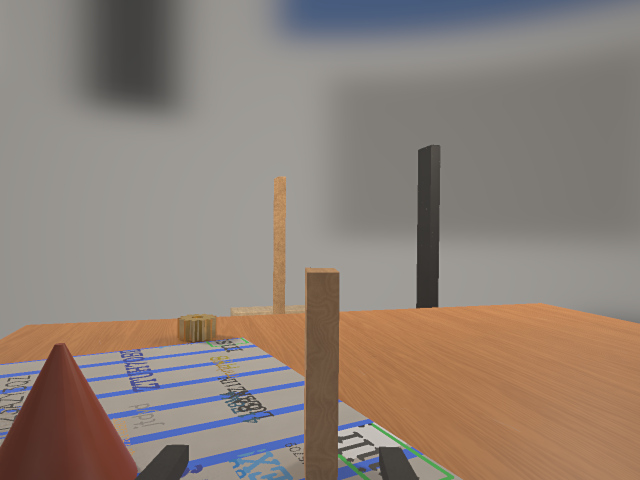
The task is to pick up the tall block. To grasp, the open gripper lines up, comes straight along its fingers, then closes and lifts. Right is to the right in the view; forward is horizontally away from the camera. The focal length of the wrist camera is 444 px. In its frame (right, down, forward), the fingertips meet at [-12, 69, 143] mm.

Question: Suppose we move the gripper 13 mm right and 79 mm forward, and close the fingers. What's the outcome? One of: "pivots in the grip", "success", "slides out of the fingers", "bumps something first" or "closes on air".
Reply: success

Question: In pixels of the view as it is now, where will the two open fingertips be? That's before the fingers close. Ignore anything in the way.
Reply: [260, 373] and [383, 374]
